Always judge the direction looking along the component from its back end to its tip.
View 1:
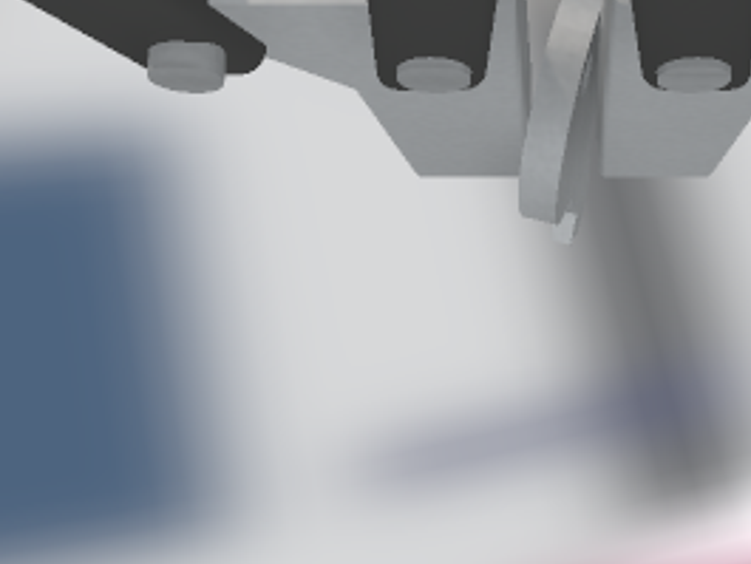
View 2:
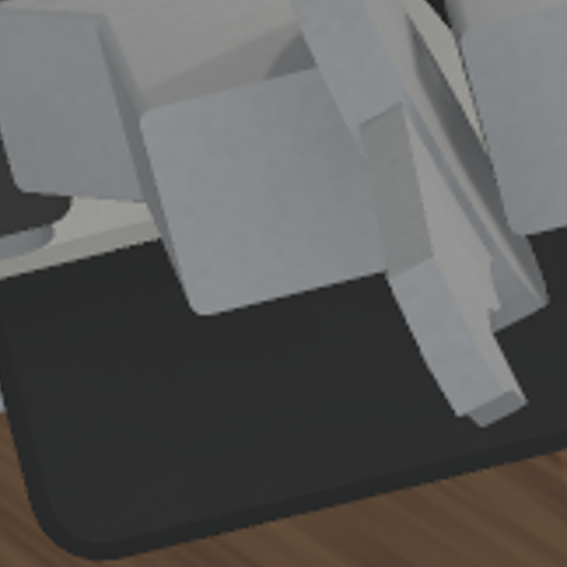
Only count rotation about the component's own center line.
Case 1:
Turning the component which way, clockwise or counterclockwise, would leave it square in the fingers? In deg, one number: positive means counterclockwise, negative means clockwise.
15
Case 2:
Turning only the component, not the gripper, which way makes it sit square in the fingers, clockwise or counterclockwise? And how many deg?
Counterclockwise, 15°
